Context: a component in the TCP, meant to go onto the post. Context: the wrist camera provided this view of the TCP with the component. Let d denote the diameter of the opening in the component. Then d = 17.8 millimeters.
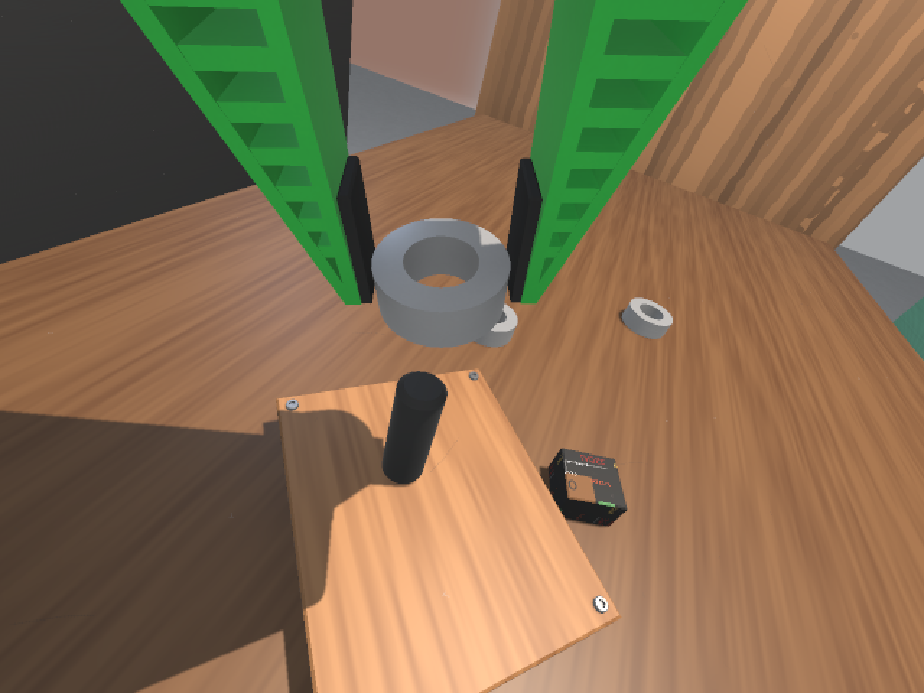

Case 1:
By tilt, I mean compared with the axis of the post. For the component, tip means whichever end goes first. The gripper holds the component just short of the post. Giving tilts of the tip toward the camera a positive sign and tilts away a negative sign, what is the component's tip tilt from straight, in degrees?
-12°

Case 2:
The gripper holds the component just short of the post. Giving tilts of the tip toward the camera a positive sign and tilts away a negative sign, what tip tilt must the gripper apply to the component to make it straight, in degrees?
+12°

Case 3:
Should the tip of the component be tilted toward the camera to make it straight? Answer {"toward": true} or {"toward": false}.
{"toward": true}

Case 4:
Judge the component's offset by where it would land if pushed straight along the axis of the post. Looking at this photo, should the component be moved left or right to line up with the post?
It should be moved right.

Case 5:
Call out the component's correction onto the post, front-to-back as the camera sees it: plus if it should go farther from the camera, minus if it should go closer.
-4.7 mm

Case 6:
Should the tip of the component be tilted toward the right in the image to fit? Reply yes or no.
no

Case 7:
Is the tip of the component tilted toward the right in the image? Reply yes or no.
yes

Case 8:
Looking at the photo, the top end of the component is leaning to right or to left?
left
